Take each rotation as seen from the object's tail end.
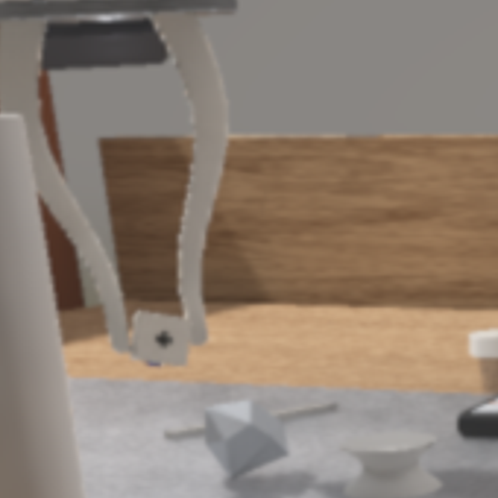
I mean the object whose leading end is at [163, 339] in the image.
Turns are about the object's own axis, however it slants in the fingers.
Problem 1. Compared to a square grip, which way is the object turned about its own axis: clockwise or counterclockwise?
counterclockwise

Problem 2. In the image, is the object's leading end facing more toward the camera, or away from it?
toward
